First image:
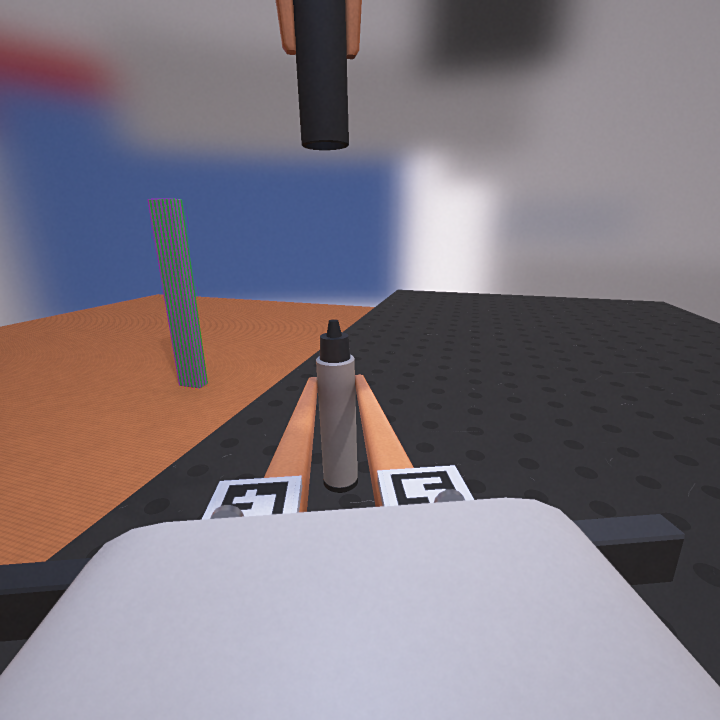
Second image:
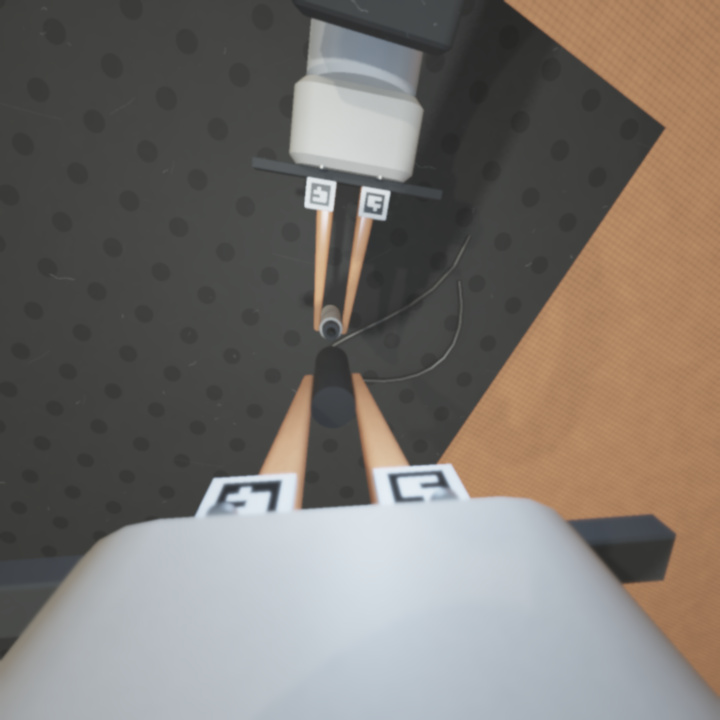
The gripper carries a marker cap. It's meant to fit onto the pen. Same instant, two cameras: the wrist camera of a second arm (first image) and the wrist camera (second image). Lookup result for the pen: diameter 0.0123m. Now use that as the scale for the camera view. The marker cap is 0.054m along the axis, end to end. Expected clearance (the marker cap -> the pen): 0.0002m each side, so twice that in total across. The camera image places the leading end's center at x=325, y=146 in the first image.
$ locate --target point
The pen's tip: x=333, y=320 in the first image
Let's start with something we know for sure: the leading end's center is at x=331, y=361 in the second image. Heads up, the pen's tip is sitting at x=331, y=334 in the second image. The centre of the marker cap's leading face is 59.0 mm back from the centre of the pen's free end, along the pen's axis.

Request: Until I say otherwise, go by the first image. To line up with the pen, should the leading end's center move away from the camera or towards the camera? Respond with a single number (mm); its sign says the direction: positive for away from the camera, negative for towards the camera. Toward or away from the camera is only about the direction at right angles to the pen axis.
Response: 0.0

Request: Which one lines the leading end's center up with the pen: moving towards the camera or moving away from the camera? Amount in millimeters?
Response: 0.0 mm

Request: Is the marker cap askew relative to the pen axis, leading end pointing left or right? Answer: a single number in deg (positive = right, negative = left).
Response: 0.0

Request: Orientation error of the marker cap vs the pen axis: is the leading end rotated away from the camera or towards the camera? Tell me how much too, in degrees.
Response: 0.0°

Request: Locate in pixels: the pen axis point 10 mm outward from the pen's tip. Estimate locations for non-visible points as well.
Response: x=332, y=294

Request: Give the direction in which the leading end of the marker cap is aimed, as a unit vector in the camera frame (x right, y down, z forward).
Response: [0.02, 0.94, 0.34]

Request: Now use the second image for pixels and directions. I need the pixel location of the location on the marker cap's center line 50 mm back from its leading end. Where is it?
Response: x=333, y=403

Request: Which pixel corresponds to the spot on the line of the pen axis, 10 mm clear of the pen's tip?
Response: x=331, y=337

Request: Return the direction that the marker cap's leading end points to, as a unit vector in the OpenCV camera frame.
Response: [-0.08, -0.29, 0.95]

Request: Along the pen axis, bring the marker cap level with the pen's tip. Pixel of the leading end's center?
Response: x=331, y=334

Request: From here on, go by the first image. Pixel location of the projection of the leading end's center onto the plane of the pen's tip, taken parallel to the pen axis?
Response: x=333, y=320

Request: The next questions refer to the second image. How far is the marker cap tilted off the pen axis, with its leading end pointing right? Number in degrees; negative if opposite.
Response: 0.0
